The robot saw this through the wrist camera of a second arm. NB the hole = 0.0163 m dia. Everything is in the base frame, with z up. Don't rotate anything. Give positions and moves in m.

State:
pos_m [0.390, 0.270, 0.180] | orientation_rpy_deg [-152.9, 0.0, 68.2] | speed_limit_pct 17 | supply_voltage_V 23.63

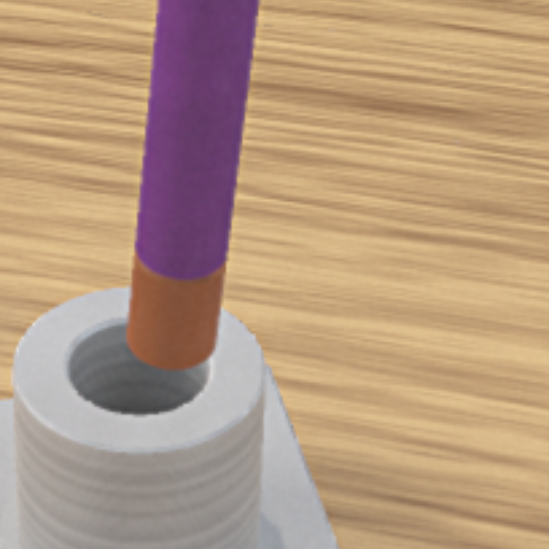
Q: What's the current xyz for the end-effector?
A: [0.390, 0.270, 0.180]

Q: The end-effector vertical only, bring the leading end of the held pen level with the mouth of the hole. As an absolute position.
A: [0.390, 0.270, 0.171]
